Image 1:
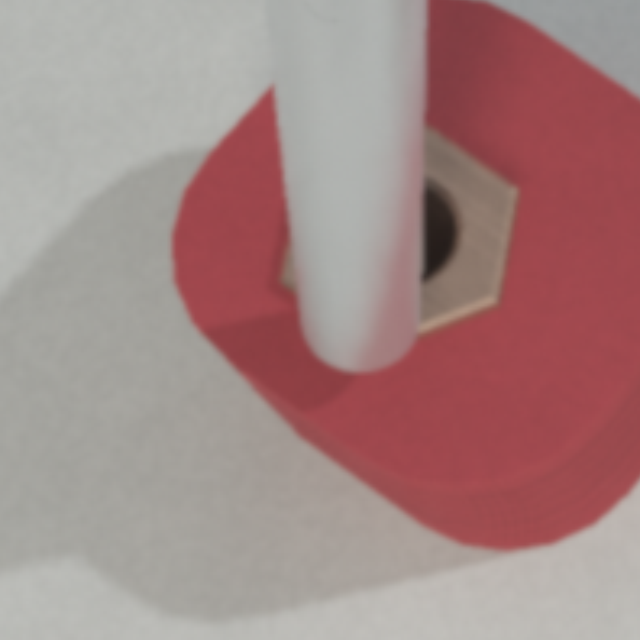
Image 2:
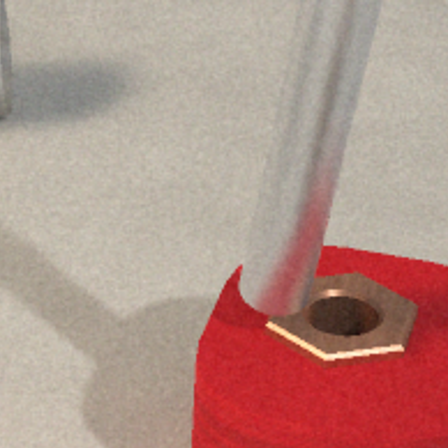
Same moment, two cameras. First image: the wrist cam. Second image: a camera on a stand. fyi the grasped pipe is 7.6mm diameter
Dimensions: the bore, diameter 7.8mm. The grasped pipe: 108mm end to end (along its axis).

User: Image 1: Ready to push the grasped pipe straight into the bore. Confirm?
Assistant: No. Tilt the grasped pipe's back end 12° left, pivoting on its tip. Move the grasped pipe 0.9 mm right and 7.8 mm up in the image. Then slide it straight in.
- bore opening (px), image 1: x=398, y=231
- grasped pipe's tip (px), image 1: x=360, y=318
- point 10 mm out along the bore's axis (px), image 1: x=364, y=176
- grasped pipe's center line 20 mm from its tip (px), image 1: x=355, y=205
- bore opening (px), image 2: x=342, y=312
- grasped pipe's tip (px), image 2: x=274, y=289
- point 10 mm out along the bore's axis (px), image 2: x=350, y=232
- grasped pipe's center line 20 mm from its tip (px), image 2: x=307, y=146
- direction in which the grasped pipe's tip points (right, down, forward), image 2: [-0.13, 0.60, 0.79]
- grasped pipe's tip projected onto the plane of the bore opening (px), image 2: x=272, y=320
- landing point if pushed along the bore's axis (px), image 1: x=374, y=336

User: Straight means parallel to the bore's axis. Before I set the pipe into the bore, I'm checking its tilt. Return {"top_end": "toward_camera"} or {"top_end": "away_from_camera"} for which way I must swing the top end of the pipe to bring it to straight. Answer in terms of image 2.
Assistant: {"top_end": "away_from_camera"}
